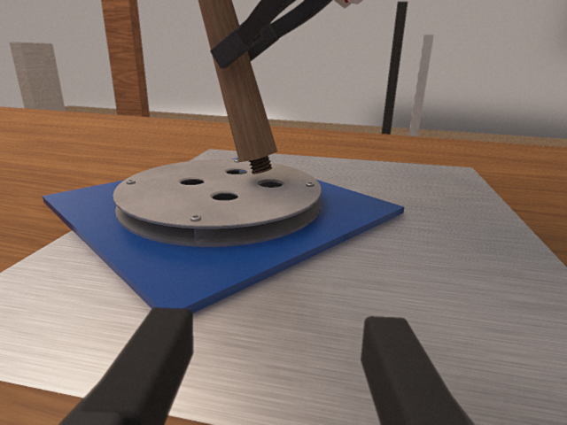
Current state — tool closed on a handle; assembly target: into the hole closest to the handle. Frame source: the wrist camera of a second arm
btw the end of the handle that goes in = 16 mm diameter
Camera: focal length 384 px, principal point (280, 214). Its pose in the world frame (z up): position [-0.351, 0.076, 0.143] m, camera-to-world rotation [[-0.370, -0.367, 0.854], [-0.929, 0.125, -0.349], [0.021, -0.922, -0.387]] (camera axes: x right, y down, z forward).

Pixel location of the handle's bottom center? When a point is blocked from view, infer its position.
(262, 171)
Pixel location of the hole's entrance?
(270, 183)
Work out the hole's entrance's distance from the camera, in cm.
27.8 cm
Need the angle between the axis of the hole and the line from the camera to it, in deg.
72
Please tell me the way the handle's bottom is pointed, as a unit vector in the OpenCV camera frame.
[0.25, 0.93, 0.25]
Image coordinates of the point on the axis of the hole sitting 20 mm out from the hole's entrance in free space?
(271, 156)
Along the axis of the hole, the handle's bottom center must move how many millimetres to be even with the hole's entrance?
8.3 mm
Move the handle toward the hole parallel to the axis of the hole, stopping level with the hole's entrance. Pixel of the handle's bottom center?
(262, 182)
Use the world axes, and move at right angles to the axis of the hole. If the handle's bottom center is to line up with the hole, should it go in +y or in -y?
-y
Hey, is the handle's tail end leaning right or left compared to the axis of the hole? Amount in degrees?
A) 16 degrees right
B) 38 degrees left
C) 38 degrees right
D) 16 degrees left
D
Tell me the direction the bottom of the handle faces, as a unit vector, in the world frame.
[-0.22, -0.21, -0.95]
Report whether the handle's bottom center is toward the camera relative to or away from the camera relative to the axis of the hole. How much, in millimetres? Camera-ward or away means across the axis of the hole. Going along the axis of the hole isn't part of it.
Unclear from this view: probably between 6.0 mm toward and 4.0 mm away. A closer look or another angle would help.
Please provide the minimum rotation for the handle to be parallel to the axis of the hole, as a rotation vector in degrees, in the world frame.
[12, -13, 0]
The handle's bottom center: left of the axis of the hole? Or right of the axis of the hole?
Left
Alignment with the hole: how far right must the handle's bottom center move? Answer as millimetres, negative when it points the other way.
6.2
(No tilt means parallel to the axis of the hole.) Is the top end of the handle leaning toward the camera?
No
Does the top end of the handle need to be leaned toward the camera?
Yes
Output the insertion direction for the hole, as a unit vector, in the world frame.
[0.00, 0.00, -1.00]
